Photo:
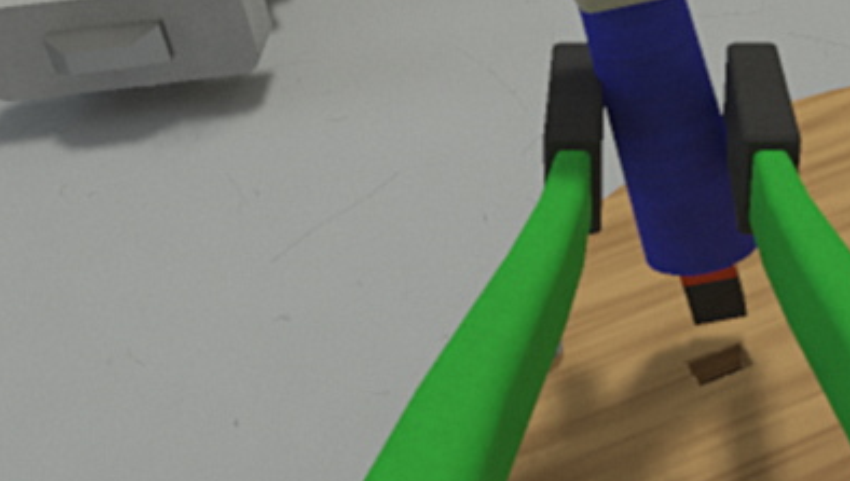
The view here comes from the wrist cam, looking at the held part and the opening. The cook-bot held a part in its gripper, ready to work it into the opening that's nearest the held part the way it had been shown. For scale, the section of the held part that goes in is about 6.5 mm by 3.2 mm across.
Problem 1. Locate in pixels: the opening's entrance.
(720, 362)
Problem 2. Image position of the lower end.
(720, 311)
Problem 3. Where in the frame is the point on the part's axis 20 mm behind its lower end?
(686, 192)
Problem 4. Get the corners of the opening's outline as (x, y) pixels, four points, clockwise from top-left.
(686, 362), (739, 341), (754, 363), (700, 384)
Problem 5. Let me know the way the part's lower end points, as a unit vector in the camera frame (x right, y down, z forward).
[0.24, 0.80, 0.55]
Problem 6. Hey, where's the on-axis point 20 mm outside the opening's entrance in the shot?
(712, 235)
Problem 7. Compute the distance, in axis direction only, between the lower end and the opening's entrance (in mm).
5 mm
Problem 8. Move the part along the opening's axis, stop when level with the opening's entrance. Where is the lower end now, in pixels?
(722, 339)
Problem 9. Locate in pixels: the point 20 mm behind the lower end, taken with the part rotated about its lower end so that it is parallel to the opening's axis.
(711, 181)
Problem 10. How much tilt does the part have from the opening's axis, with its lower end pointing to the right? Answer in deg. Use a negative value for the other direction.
8
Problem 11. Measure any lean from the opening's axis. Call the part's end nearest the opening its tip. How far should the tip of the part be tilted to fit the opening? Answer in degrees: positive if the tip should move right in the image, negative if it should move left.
-8°
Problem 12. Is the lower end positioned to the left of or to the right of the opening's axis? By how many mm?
0 mm
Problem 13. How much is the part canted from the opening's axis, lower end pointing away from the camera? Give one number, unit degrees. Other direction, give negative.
4
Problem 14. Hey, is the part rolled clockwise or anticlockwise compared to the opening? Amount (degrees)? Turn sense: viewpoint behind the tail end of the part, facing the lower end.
clockwise, 22°
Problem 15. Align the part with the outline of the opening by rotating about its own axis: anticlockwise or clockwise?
anticlockwise
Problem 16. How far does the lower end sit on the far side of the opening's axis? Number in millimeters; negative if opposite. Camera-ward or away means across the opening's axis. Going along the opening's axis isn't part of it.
4
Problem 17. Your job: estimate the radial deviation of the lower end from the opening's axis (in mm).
4 mm
